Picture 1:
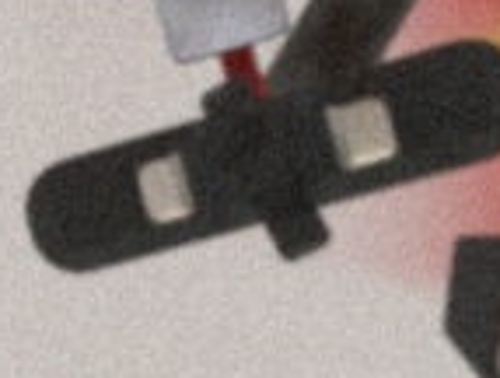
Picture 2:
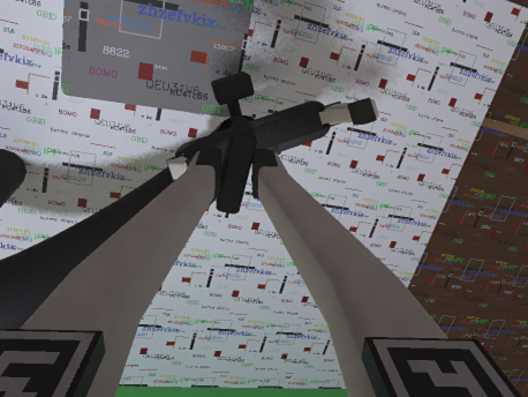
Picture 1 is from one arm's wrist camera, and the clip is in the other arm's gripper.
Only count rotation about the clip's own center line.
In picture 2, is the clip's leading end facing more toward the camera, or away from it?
away

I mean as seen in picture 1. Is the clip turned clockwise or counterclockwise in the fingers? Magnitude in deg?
counterclockwise, 12°

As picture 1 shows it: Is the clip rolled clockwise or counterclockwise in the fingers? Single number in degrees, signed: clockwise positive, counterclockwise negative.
-12
